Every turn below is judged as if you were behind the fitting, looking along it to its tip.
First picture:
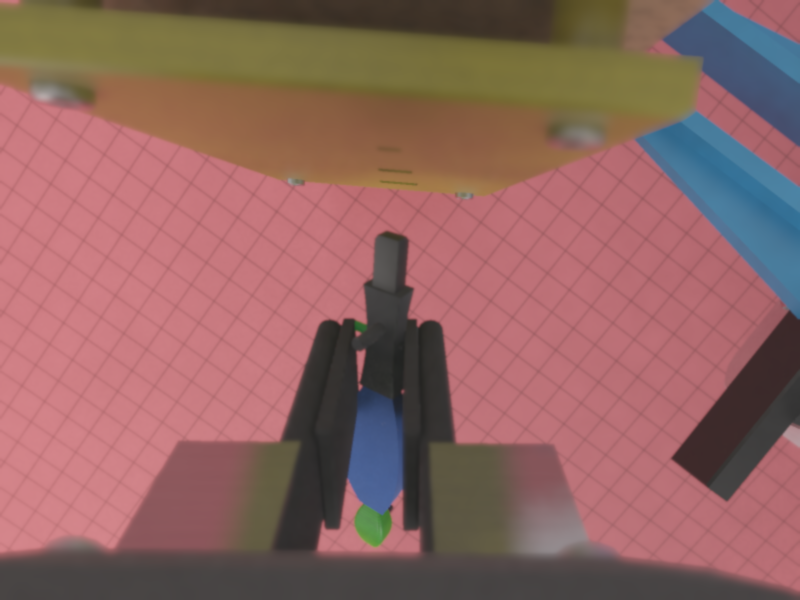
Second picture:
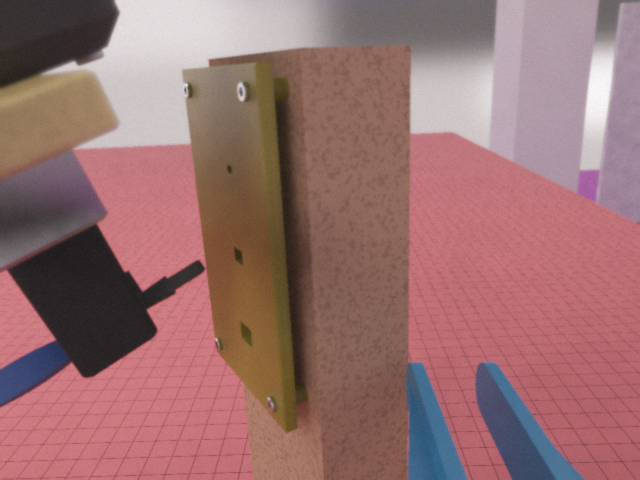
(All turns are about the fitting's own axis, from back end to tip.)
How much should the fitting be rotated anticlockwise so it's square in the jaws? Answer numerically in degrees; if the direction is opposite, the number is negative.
-32
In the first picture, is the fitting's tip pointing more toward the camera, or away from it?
Toward
